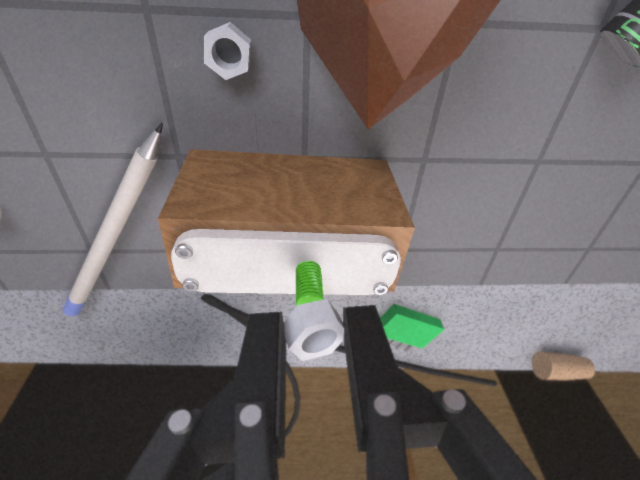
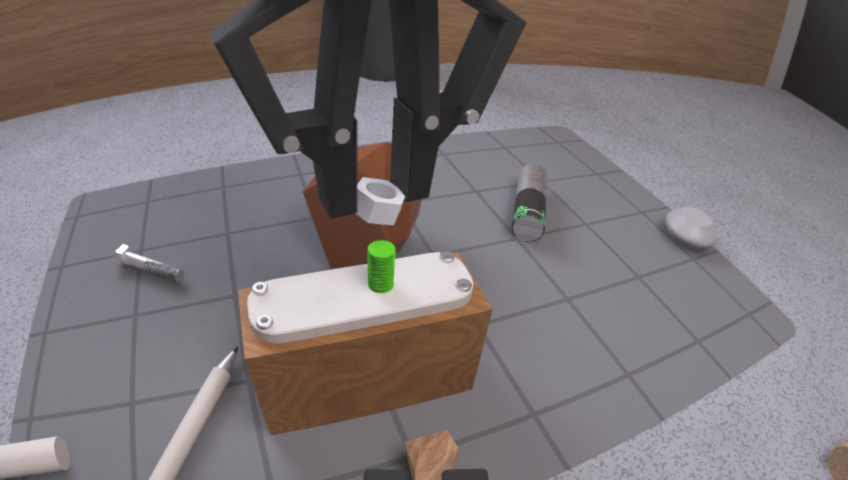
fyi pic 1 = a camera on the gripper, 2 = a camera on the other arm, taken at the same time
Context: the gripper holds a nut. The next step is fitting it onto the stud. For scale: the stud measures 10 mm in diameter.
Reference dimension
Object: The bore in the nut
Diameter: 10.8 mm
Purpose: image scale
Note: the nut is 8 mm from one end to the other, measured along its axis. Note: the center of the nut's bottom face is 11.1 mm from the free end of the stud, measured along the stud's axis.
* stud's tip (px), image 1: (310, 305)
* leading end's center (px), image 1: (310, 318)
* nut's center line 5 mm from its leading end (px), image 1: (315, 331)
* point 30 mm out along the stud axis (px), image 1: (314, 388)
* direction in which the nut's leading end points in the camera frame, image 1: [-0.33, -0.61, 0.71]
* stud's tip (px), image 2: (381, 248)
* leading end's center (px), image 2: (374, 211)
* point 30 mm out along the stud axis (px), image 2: (383, 173)
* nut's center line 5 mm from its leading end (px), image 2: (378, 199)
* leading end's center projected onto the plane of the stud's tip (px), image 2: (374, 237)
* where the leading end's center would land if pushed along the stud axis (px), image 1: (308, 291)
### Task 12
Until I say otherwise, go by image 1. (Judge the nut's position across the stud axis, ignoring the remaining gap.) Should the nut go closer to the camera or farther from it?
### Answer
Farther
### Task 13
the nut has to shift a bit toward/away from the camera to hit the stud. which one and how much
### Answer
away, 6.9 mm
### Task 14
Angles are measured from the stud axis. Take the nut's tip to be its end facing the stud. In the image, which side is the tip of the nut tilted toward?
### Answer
Left
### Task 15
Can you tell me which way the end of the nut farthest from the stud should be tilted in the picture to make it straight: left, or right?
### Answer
Left
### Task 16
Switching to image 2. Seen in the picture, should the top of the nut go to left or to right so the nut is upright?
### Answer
left
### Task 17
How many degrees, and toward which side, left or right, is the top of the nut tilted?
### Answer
15 degrees, right
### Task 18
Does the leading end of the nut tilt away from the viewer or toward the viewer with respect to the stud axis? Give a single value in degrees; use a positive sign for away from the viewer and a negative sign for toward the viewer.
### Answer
-5
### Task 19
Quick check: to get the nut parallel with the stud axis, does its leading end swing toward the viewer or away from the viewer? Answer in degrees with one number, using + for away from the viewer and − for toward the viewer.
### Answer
5
